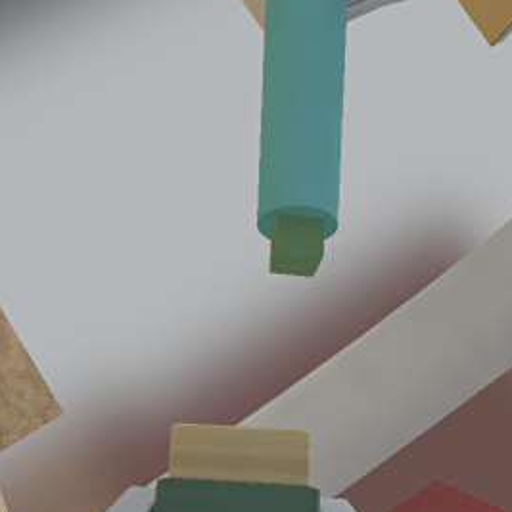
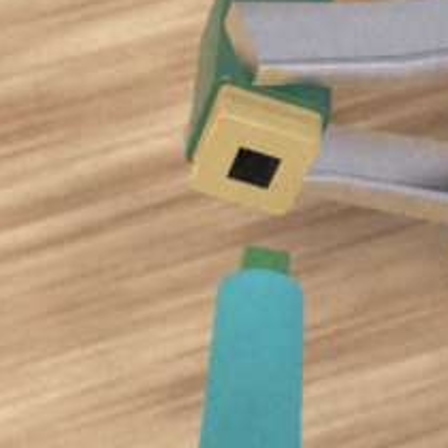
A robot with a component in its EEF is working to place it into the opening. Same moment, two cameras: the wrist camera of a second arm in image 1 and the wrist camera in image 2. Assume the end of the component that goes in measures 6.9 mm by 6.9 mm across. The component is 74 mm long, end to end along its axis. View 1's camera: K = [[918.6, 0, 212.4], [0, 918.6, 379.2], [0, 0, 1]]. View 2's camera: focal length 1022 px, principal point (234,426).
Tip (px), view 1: (295,266)
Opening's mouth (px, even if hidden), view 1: (240,441)
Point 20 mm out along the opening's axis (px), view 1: (248,309)
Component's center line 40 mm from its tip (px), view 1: (304,37)
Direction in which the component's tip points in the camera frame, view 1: [-0.06, 0.96, -0.29]
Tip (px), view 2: (262,262)
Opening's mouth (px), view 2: (253,168)
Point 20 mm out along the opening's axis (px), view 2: (246,255)
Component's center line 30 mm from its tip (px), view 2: (251,427)
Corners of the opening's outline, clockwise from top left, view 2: (240,147), (281,159), (266,188), (227,177)
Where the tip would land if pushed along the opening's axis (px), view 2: (271,141)
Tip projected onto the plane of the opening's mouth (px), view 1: (288,443)

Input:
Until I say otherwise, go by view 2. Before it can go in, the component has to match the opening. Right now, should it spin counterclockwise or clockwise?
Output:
clockwise

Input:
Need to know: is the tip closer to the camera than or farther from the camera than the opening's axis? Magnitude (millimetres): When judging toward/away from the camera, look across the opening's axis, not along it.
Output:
Closer, 6.2 mm

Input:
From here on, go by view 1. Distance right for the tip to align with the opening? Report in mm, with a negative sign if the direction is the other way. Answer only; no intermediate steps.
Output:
-6.7

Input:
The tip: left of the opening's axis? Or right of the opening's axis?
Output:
Right
